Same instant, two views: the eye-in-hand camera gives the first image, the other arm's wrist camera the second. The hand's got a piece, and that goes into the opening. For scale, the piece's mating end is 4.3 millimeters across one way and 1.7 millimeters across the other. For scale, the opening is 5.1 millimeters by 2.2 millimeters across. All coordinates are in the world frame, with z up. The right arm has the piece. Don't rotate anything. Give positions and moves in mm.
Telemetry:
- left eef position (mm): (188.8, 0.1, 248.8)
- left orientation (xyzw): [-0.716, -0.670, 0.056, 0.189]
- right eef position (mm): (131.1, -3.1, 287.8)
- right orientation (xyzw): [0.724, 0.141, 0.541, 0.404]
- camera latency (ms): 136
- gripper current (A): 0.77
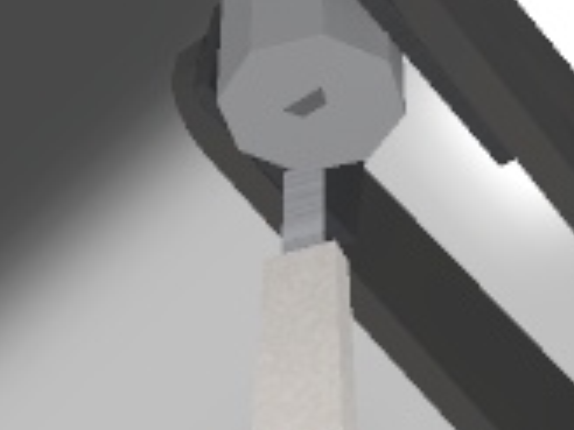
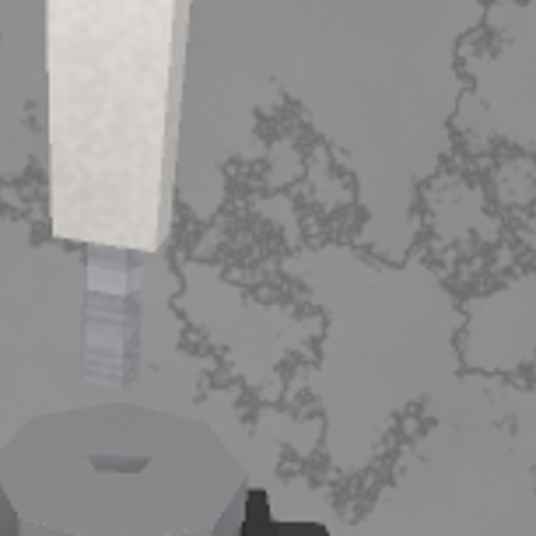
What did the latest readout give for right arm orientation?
[0.724, 0.141, 0.541, 0.404]

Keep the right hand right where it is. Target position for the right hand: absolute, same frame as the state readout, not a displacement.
(131.1, -3.1, 287.8)
